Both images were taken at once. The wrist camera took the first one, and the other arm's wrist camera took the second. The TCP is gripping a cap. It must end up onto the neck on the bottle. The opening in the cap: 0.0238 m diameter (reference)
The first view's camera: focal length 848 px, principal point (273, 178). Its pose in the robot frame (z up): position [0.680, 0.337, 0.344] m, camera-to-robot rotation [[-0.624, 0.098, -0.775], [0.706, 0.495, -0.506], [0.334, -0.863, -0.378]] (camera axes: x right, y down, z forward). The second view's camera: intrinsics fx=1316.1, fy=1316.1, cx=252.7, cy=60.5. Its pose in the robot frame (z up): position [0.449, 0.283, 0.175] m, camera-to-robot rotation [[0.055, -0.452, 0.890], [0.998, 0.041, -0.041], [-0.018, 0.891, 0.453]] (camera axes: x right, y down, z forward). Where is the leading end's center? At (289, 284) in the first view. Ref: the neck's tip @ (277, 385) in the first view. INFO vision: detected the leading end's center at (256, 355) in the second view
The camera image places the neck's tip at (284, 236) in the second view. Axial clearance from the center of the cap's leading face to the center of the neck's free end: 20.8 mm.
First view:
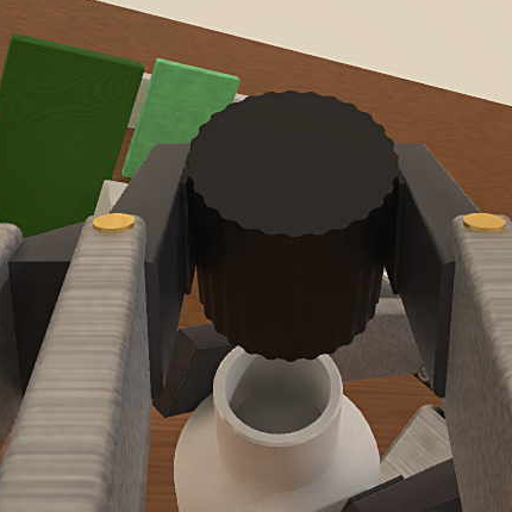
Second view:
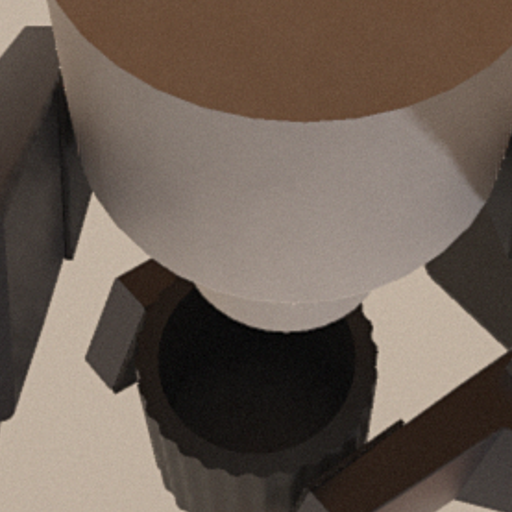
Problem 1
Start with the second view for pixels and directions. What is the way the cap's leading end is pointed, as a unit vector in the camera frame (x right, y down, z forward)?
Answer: [-0.02, -0.57, -0.82]
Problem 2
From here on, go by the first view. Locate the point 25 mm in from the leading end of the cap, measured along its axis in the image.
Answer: (292, 173)
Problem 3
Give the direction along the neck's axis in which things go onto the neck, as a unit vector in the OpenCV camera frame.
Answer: [0.00, 0.73, 0.69]
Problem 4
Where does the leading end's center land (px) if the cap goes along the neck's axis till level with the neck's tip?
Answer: (287, 358)
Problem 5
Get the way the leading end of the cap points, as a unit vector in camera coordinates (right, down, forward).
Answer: [0.00, 0.71, 0.70]
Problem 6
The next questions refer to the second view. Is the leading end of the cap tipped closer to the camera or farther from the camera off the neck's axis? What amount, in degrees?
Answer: closer, 0.9 degrees
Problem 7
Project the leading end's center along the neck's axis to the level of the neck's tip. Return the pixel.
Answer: (256, 278)
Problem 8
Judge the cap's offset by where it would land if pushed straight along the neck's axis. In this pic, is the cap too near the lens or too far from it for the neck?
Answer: Too near
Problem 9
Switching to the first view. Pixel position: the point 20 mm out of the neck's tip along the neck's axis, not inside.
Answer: (278, 315)
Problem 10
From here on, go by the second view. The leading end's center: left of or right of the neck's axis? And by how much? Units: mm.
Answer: left, 2.9 mm
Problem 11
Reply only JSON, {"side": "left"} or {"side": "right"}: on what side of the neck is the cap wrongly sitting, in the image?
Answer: {"side": "left"}
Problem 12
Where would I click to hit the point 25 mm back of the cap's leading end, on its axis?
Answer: (259, 427)
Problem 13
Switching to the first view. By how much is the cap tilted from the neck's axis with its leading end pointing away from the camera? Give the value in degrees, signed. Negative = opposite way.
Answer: 1.4
